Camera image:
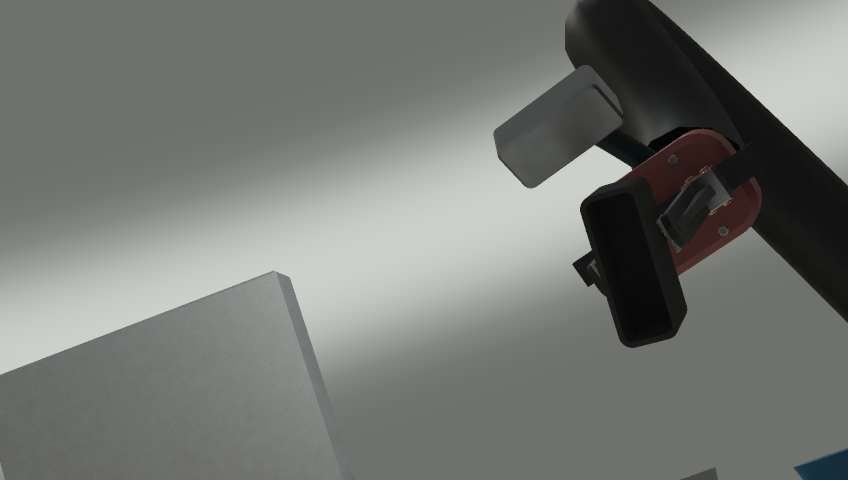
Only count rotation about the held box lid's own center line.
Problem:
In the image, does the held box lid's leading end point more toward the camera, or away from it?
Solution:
Toward
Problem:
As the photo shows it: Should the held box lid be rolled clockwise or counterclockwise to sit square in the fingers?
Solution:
Counterclockwise
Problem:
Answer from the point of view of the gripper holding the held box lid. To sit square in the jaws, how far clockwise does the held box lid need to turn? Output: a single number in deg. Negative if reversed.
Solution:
+18.4
